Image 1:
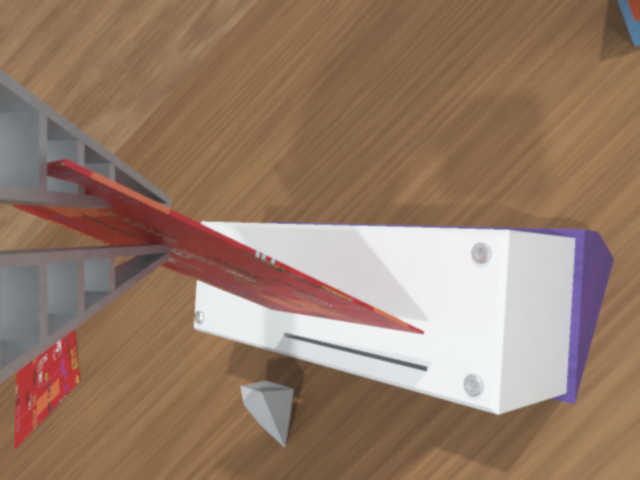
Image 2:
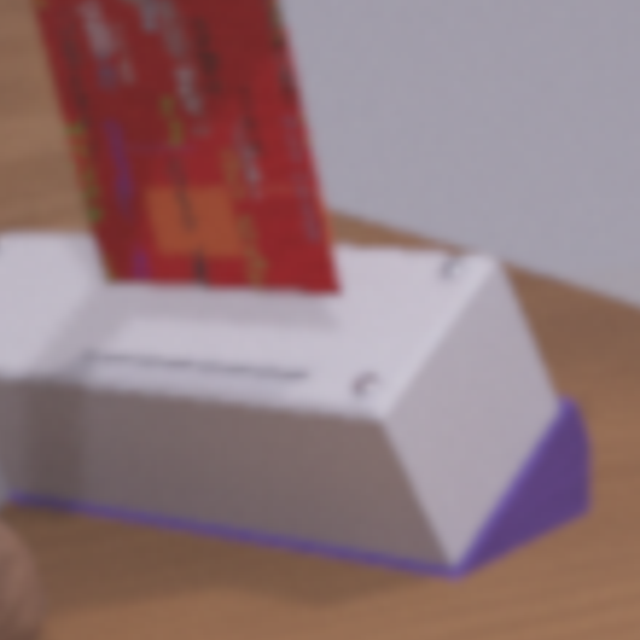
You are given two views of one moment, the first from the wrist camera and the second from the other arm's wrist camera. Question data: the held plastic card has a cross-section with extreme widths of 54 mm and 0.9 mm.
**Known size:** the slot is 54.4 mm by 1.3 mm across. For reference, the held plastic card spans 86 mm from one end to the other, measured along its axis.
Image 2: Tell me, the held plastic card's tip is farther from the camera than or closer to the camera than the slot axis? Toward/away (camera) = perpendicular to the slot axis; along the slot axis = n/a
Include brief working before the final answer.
Image 2: tip at [218, 289], slot at [188, 364]
Image 1: tip at [338, 319], slot at [346, 349]
Let g be the gap along the axis, d the offset away from image 2's camera, and s the offset to the right in image 2
s ≈ 11.0 mm
In image 2 it looks 8.9 mm out along the axis: 0.84 g + 0.54 d - 0.01 s = 8.9
In image 1 it looks -7.9 mm across the axis (down is positive): -0.8 d - 0.6 s = -7.9
Solving: g = 9.7 mm, d = 1.6 mm
Answer: Farther
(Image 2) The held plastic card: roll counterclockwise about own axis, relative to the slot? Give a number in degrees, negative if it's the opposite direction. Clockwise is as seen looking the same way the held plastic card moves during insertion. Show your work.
Across its tip, its midline runs from [111, 284] to [336, 297]
Matched to the slot, that would run from [113, 283] to [334, 298]
So it's rolled about 1° counterclockwise
Answer: 1
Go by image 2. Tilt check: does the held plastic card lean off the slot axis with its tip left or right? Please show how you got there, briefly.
Tip at [218, 289]
50 mm back along its center line: [154, 17]
If it were straight, that would be at [92, 60]
The difference has a component of 77.4 px right
At about 6.14 px/mm, that's 77.4 / 6.14 = 12.6 mm
Its back end leans asin(12.6 / 50) = 15° that way, so its tip points left
Answer: Left
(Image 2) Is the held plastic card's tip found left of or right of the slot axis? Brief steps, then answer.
Tip at [218, 289], slot at [188, 364]
Gap along the axis ≈ 9.7 mm
Pushed straight in, it lands at [240, 330]
Its miss has a component of 62.2 px right
Scale that way ≈ 5.65 px/mm
Offset = 62.2 / 5.65 = 11.0 mm
Answer: Right
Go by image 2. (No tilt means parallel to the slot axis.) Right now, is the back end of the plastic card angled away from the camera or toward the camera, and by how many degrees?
Away from the camera, 12 degrees
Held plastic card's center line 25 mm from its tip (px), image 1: [269, 289]
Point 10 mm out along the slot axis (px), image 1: [320, 352]
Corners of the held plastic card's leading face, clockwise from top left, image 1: [275, 307], [420, 330], [419, 334], [274, 310]
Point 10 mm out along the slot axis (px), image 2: [164, 322]
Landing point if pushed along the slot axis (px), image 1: [363, 317]
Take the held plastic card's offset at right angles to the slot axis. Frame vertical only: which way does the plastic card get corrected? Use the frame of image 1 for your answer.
Toward the bottom
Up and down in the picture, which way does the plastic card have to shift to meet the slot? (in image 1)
Down
